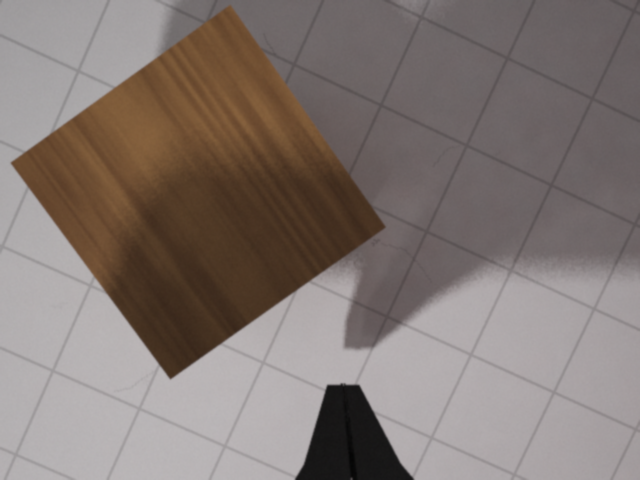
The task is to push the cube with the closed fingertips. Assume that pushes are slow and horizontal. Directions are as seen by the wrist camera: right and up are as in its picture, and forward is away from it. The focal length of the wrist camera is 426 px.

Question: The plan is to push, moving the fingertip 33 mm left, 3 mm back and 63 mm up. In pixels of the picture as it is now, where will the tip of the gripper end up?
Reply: [246, 215]

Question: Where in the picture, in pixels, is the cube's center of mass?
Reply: [227, 201]

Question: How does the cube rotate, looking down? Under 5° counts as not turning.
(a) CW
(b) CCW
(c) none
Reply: c
